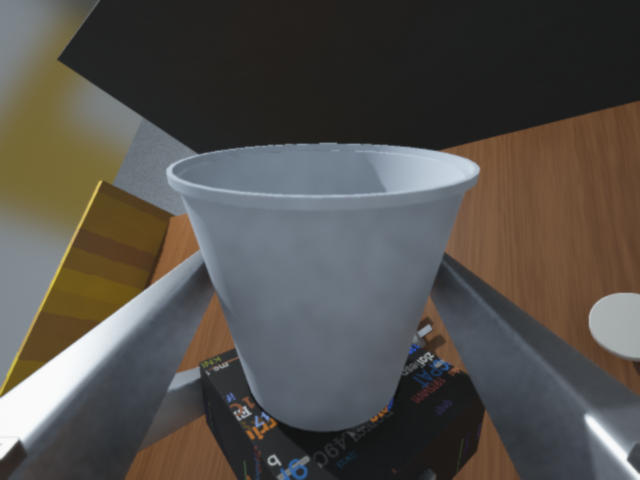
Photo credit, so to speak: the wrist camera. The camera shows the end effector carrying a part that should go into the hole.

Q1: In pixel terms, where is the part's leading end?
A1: (323, 363)

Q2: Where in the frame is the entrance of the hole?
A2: (323, 368)

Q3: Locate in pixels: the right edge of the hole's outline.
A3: (398, 370)

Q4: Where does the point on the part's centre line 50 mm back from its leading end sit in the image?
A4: (322, 212)

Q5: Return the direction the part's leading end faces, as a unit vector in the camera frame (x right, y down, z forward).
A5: [0.01, 0.92, 0.38]

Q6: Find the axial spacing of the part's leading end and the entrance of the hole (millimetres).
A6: 6 mm

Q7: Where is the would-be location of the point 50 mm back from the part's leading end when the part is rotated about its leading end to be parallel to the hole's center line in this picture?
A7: (324, 207)

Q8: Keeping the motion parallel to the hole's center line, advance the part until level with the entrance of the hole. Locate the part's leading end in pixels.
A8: (323, 380)

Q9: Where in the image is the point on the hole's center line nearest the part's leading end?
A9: (323, 352)

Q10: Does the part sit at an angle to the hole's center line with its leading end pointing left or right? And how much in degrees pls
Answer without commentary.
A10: right, 1°

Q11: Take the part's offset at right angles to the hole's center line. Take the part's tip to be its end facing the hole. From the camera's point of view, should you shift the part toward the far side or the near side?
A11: The far side

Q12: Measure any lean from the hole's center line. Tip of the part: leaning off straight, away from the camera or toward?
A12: Away

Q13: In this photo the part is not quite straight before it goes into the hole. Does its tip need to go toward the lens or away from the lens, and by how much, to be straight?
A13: Toward the lens, 5°
